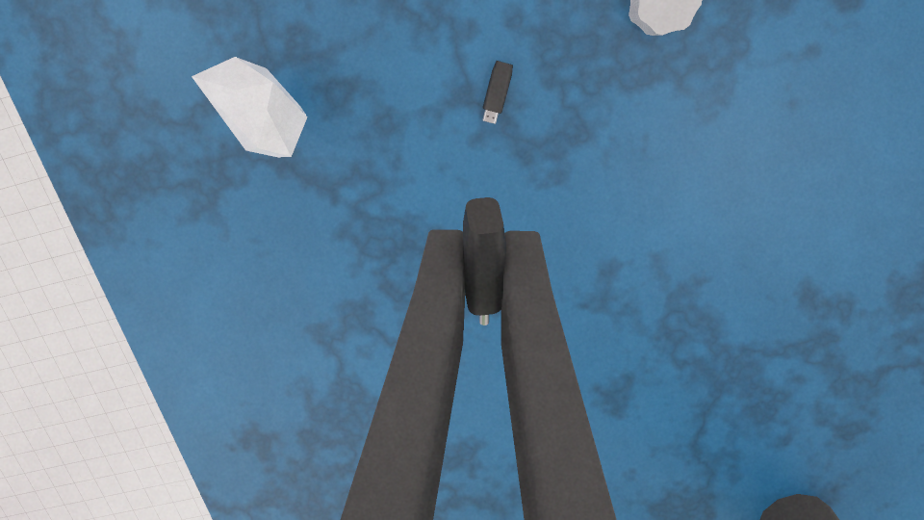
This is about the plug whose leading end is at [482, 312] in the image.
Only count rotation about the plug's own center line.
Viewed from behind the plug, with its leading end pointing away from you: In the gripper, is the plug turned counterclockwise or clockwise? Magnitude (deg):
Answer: Counterclockwise, 9°
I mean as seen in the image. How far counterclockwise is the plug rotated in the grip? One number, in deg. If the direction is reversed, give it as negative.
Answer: 9
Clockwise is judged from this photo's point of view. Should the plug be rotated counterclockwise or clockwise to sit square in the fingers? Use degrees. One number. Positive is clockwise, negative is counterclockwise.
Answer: 9
